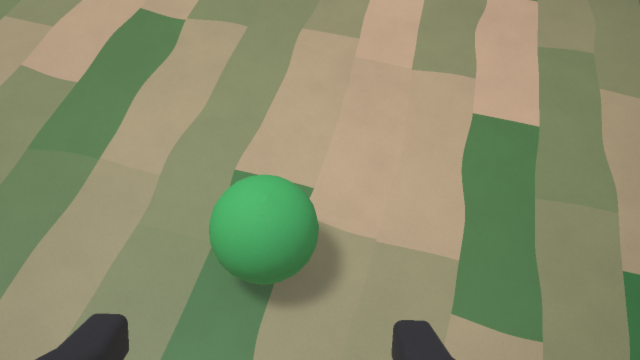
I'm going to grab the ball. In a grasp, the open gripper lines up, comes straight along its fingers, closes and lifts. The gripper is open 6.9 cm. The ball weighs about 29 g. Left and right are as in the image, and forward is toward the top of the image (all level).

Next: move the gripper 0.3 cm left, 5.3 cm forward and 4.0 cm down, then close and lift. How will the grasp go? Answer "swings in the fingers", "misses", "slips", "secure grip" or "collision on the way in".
slips

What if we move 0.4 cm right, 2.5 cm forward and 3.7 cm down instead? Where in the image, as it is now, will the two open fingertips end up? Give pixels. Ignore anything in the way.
(184, 301) and (382, 306)

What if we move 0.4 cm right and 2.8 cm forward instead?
(162, 242) and (396, 248)
